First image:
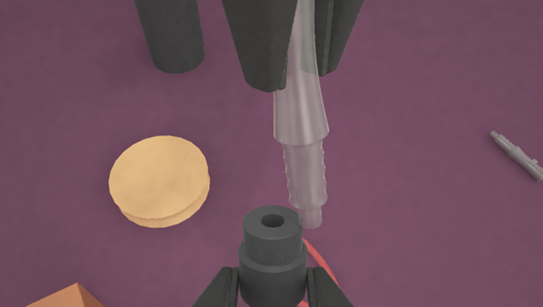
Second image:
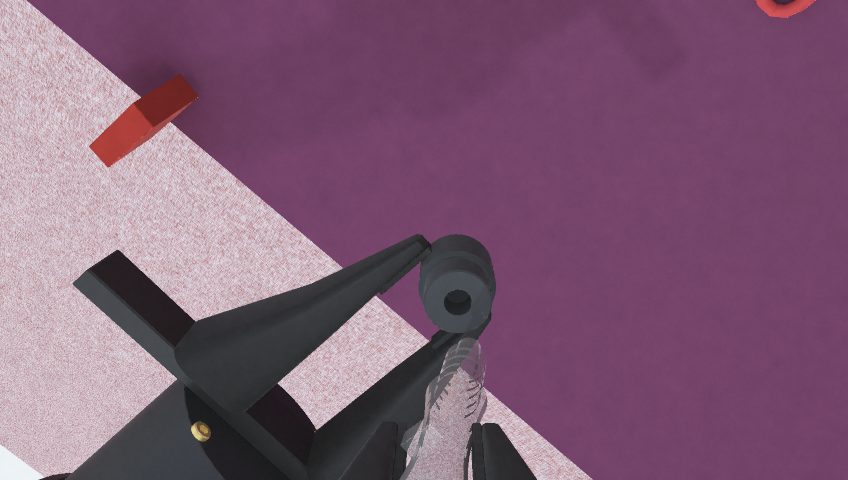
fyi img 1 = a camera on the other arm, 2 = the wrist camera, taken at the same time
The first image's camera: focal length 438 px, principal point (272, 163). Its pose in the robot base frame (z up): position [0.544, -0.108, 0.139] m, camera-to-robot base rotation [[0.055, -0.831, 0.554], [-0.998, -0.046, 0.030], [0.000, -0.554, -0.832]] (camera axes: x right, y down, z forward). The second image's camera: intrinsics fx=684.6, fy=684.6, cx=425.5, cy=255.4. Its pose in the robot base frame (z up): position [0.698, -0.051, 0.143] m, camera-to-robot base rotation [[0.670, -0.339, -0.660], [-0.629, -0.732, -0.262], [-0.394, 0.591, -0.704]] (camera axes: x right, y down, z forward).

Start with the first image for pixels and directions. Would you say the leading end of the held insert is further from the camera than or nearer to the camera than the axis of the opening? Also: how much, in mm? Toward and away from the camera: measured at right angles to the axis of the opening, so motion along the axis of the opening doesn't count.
4.4 mm nearer

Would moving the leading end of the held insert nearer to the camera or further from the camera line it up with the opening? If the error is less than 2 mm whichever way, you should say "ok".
further

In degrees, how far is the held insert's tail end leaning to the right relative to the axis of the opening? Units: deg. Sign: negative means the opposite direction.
-7

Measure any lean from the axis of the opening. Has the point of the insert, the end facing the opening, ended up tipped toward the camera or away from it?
Away from it

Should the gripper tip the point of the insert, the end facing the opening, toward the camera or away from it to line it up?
Toward the camera
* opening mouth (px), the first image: (272, 220)
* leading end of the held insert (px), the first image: (310, 222)
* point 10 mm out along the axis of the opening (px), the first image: (272, 187)
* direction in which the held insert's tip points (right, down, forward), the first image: [0.13, 0.86, 0.50]
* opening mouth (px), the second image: (458, 302)
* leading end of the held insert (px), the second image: (469, 348)
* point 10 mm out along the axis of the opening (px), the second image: (458, 320)
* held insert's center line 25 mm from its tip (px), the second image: (456, 398)
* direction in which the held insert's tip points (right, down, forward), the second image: [0.16, -0.27, 0.95]
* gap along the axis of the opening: 2.6 mm
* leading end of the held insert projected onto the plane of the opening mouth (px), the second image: (468, 343)
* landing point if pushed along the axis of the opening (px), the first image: (310, 231)

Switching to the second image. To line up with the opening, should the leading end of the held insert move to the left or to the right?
left

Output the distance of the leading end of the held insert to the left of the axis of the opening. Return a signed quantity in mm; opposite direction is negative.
-1.9
